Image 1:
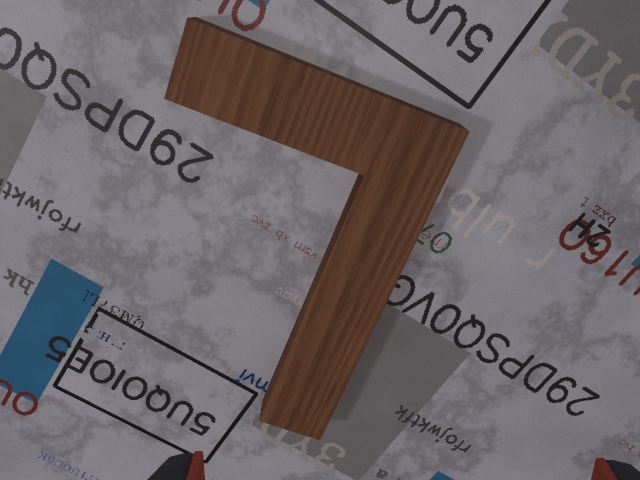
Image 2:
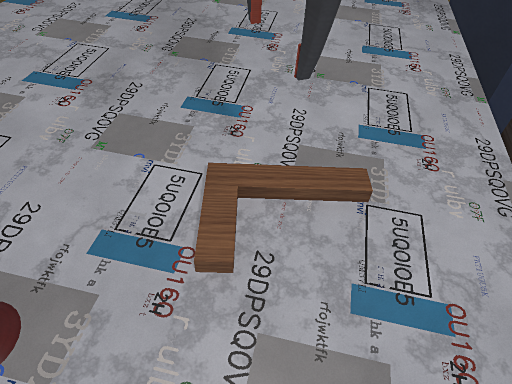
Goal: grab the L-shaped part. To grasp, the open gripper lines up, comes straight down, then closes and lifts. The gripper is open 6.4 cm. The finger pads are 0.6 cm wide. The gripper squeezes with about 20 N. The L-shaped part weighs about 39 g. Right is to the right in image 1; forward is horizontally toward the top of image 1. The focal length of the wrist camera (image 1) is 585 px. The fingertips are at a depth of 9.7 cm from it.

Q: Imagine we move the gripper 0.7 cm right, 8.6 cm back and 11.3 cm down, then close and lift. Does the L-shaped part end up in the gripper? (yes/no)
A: no

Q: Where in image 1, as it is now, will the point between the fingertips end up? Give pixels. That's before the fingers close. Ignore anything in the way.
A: (370, 431)
